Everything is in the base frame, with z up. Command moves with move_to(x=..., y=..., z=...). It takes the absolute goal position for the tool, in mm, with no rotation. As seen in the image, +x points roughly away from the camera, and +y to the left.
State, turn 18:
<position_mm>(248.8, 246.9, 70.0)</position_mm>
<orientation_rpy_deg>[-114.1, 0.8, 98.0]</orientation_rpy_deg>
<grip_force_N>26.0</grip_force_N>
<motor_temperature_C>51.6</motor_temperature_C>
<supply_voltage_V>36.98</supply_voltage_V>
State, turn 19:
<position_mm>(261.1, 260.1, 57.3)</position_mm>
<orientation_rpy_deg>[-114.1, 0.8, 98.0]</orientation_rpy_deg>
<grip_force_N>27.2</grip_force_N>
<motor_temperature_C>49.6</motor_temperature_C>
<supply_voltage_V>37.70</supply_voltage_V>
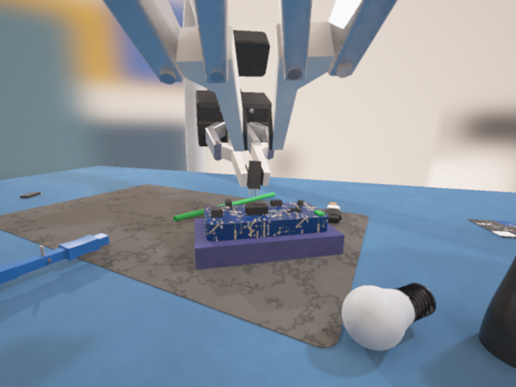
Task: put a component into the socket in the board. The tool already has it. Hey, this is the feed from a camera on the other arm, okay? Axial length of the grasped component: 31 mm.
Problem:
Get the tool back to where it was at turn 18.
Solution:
move_to(x=248.8, y=246.9, z=70.0)
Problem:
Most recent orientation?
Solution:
[-114.1, 0.8, 98.0]
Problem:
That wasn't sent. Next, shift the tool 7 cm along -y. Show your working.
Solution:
Now at (261.1, 260.1, 57.3)
Move by (0.0, -70.0, 0.0)
x: 261.1 + 0.0 = 261.1
y: 260.1 - 70.0 = 190.1
z: 57.3 + 0.0 = 57.3
Answer: move_to(x=261.1, y=190.1, z=57.3)
